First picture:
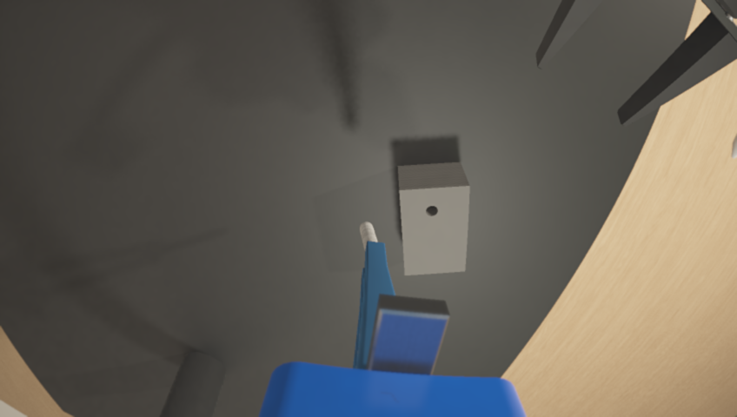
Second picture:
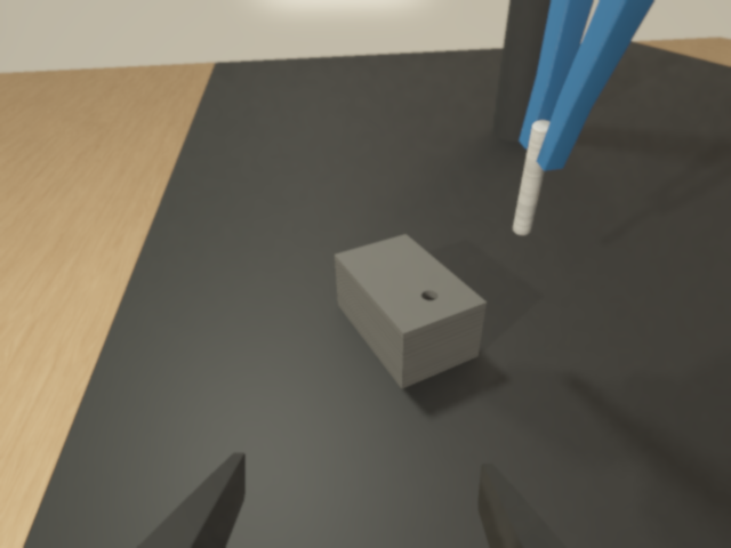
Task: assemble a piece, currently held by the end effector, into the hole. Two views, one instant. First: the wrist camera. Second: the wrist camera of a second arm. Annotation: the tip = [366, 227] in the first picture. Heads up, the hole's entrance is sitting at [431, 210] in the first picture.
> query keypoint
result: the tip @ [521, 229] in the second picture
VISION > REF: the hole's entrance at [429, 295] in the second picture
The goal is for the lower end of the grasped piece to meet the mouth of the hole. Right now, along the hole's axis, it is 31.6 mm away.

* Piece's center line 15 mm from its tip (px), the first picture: [369, 238]
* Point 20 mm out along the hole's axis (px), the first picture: [435, 227]
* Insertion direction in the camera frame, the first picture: [0.04, -0.54, 0.84]
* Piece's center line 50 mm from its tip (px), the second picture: [540, 138]
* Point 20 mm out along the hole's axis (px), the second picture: [431, 262]
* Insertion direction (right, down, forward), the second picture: [0.01, 0.82, 0.57]
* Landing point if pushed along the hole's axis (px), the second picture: [511, 283]
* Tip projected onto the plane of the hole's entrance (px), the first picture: [368, 200]
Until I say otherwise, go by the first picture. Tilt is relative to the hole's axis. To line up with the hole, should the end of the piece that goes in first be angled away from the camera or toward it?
toward
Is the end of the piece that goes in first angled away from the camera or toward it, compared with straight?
away
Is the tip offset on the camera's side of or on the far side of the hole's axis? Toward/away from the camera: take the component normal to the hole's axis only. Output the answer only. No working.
Camera's side
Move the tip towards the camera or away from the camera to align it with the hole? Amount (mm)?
Away, 11.3 mm
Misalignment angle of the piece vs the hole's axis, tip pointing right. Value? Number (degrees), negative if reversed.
-10
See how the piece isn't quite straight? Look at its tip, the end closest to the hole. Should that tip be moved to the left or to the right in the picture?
Right
